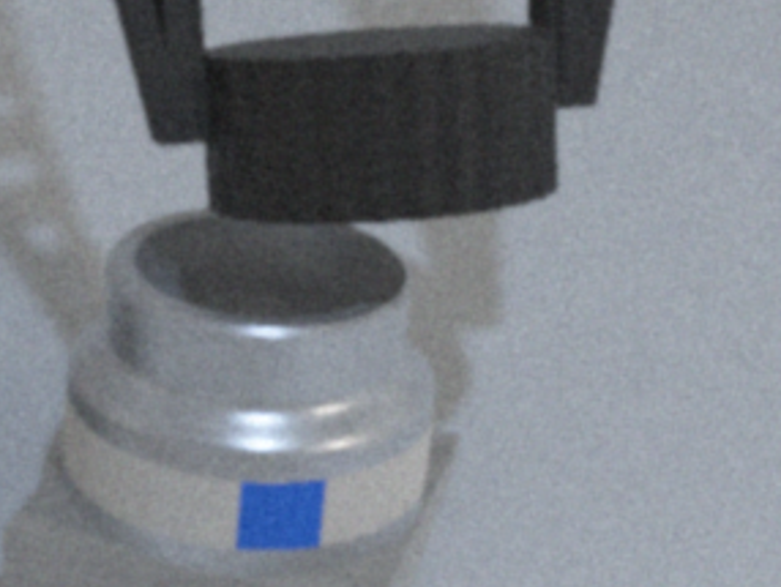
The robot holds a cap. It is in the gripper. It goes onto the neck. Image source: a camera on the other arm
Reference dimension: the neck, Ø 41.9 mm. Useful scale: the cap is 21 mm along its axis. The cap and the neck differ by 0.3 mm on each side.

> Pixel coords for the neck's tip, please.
(259, 263)
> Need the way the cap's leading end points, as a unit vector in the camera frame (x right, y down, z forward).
[0.07, 0.97, 0.25]
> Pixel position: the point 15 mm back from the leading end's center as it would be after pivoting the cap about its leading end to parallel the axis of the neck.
(392, 89)
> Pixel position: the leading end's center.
(381, 196)
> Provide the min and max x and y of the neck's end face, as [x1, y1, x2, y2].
[112, 206, 405, 327]
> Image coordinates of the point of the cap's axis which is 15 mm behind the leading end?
(376, 83)
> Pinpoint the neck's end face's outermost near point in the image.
(249, 326)
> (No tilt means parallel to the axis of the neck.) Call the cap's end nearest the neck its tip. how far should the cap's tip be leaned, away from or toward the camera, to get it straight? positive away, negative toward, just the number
+14°
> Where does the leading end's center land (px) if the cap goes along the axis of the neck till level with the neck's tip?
(373, 270)
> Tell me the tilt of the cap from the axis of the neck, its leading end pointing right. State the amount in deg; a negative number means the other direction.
8
